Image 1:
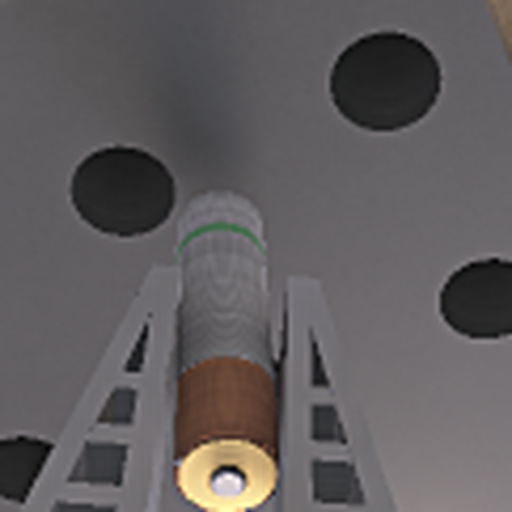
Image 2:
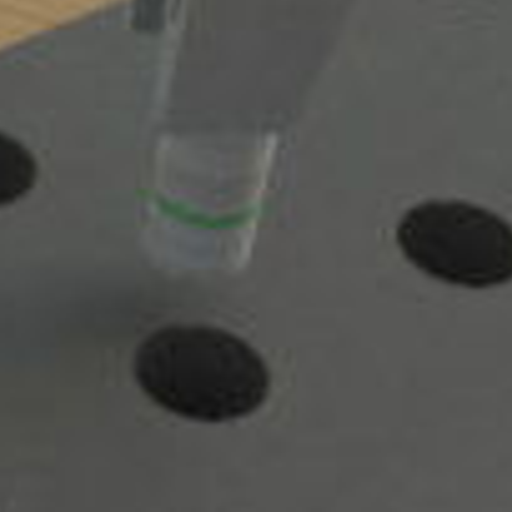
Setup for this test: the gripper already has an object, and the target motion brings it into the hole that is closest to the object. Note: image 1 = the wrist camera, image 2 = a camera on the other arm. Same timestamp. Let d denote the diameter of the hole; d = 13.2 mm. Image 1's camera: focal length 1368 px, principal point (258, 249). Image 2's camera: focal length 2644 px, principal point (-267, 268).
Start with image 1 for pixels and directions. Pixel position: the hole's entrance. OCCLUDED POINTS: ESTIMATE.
(123, 192)

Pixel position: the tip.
(219, 226)

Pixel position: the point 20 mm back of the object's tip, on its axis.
(222, 325)

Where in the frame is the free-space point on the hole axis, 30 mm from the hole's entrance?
(100, 340)

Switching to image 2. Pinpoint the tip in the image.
(194, 250)

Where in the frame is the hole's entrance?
(201, 372)

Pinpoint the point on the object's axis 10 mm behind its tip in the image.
(210, 172)

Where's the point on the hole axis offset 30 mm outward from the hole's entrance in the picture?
(259, 136)

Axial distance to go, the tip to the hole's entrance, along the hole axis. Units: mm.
4.7 mm

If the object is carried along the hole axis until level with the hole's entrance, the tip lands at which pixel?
(186, 284)

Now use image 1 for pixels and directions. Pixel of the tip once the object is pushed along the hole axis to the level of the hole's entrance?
(220, 205)

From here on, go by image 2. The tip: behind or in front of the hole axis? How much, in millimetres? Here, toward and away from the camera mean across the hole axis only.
behind, 11.8 mm

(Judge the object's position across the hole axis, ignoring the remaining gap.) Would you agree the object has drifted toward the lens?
No

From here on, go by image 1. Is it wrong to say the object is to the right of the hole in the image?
No
